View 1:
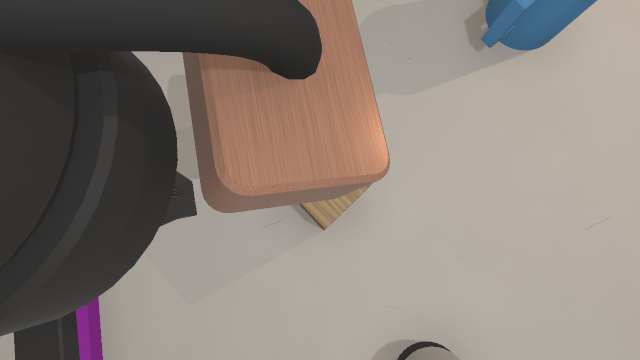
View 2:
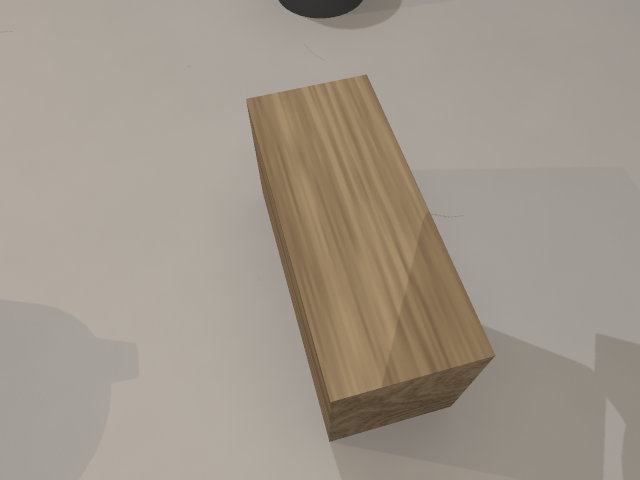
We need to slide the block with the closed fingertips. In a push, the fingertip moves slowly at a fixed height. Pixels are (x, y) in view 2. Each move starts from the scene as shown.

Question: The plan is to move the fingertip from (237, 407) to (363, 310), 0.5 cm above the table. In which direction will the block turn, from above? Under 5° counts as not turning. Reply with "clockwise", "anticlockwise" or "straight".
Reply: anticlockwise

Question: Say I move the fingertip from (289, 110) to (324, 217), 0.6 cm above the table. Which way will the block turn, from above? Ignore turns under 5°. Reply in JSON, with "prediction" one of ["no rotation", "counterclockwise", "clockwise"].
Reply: {"prediction": "no rotation"}

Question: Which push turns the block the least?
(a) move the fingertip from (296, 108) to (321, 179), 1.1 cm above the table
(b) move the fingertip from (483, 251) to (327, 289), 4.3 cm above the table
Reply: (a)

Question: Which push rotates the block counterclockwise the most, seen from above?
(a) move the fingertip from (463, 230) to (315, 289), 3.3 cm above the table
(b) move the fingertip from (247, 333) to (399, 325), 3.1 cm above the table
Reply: (b)
